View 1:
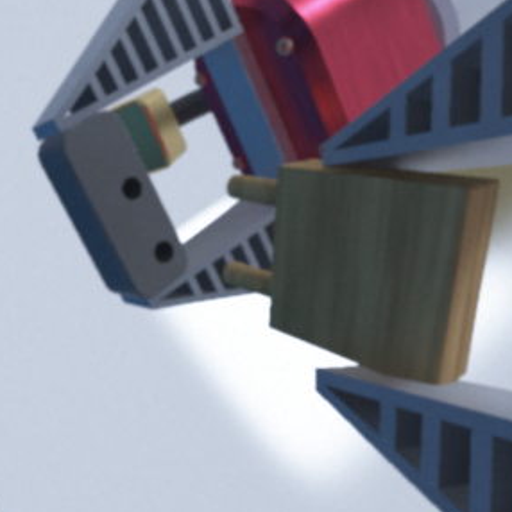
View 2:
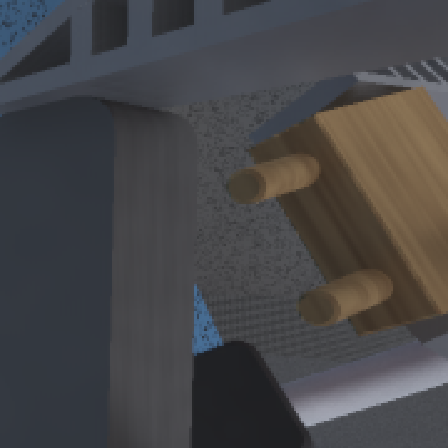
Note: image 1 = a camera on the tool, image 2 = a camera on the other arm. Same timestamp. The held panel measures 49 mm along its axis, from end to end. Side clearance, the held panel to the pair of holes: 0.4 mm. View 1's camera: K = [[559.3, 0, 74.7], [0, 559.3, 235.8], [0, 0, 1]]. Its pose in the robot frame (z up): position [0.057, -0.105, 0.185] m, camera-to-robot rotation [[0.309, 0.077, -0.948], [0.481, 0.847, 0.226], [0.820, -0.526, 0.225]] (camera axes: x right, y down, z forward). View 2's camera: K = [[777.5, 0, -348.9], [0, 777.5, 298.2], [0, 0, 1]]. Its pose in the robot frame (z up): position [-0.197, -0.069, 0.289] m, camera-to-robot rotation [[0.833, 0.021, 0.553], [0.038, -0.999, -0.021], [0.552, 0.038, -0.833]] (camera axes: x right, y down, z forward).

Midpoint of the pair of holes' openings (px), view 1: (148,220)
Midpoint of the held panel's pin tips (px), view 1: (231,229)
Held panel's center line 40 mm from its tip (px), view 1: (412,276)
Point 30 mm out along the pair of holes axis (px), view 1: (220,216)
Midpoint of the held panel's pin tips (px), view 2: (279,247)
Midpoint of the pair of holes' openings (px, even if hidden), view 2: (142,261)
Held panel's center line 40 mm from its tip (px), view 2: (417,197)
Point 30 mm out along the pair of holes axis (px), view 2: (272,271)
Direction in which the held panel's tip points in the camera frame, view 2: [-0.89, 0.24, -0.38]
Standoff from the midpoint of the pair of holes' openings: 31.3 mm
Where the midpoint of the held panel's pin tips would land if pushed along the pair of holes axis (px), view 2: (144,234)
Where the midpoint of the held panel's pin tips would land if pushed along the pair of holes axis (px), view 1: (154,231)
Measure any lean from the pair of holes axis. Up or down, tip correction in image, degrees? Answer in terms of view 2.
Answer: Up 15°
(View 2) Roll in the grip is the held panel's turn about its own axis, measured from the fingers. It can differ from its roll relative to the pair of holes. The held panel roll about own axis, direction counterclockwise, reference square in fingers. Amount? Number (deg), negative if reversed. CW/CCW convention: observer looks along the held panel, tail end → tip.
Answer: 14
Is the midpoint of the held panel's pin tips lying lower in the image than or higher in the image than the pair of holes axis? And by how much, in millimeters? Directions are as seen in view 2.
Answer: Higher, 3.6 mm
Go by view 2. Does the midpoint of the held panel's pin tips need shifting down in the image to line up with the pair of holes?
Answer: Yes
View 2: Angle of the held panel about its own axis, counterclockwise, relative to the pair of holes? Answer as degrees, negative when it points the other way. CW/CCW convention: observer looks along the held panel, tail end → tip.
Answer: -21
